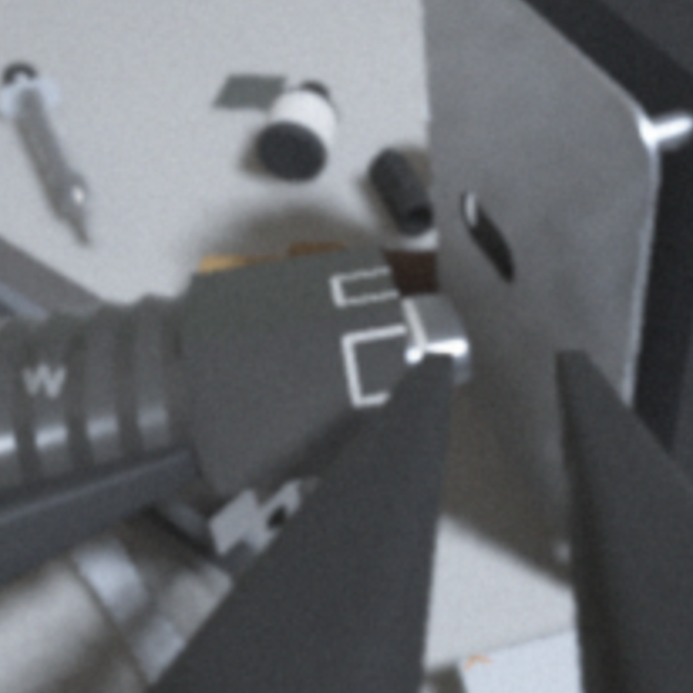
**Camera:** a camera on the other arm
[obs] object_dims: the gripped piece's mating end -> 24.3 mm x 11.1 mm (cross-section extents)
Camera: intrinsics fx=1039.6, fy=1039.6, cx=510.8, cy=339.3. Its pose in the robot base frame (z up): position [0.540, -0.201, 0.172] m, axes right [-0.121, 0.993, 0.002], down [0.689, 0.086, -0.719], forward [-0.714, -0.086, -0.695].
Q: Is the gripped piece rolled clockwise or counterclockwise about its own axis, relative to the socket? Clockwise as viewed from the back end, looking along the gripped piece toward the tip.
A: Counterclockwise
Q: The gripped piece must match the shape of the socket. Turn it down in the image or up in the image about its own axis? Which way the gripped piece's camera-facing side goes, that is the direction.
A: Down
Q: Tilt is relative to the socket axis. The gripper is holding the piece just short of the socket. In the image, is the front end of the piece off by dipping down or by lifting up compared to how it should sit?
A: down
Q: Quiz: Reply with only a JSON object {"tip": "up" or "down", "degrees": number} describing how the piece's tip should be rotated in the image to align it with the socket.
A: {"tip": "up", "degrees": 8.8}
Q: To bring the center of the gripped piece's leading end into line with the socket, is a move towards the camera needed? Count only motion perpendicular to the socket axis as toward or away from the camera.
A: No
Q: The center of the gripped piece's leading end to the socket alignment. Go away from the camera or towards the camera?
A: Away
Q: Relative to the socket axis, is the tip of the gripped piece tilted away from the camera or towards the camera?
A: Towards
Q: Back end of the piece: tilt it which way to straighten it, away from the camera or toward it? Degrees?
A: Toward the camera, 10.0°
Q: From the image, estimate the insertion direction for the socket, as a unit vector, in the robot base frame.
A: [-0.56, 0.83, 0.00]
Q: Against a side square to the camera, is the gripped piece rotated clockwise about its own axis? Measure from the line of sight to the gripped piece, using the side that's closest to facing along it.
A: Yes
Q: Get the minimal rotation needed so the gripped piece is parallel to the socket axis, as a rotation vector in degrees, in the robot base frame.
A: [0, 0, 13]
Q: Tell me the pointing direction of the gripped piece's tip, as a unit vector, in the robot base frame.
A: [-0.36, 0.93, 0.01]
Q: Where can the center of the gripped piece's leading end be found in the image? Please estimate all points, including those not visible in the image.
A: [457, 336]
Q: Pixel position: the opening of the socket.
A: [486, 237]
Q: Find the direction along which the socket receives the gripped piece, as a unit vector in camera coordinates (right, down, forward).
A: [0.89, -0.32, 0.33]
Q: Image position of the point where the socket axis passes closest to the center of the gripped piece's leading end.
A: [407, 262]
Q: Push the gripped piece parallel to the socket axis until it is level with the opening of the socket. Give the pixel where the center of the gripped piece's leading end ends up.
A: [541, 307]
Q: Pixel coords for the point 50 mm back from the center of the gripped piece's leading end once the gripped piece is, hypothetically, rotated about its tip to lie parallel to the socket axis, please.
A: [187, 429]
